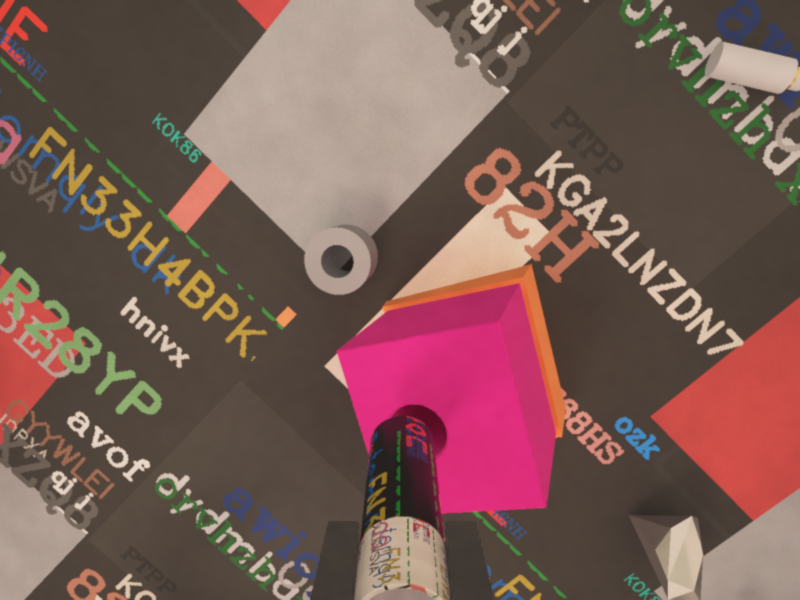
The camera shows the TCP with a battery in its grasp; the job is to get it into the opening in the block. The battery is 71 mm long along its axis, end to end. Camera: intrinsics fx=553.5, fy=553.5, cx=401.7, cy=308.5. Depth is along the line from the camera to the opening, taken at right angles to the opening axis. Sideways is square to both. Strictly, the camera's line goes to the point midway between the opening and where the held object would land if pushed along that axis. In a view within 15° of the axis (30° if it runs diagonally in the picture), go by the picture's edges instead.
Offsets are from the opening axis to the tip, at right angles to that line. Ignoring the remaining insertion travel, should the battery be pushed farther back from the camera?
Yes.
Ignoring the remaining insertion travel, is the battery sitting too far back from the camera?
No.
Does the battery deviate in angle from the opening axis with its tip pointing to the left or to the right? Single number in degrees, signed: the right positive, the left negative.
-17
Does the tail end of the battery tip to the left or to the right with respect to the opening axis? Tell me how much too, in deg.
right, 17°
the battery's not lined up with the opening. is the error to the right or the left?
to the left
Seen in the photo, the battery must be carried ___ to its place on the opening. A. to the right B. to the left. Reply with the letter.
A
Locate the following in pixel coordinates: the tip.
(402, 443)
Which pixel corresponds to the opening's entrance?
(417, 433)
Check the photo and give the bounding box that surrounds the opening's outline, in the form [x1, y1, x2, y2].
[388, 405, 446, 460]
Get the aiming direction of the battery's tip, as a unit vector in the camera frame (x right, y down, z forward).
[0.00, -0.31, 0.95]
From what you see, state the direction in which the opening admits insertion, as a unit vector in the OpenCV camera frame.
[0.32, -0.26, 0.91]
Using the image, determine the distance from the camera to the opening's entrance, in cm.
20.0 cm
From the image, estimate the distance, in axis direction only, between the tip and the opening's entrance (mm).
13.9 mm
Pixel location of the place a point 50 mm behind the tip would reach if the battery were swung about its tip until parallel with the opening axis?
(337, 542)
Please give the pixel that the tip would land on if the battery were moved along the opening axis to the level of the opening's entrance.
(414, 424)
